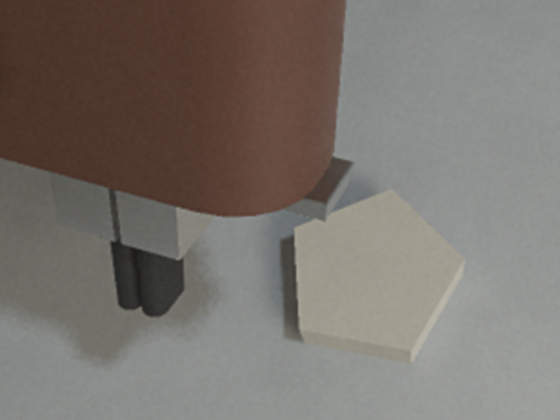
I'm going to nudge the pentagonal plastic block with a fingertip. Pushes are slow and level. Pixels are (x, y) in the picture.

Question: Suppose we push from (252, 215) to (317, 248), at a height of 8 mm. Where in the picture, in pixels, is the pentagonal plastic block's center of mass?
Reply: (373, 277)

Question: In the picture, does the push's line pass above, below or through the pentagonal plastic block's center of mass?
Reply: Through it

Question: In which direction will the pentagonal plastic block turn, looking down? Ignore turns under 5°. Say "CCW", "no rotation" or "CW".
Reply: no rotation
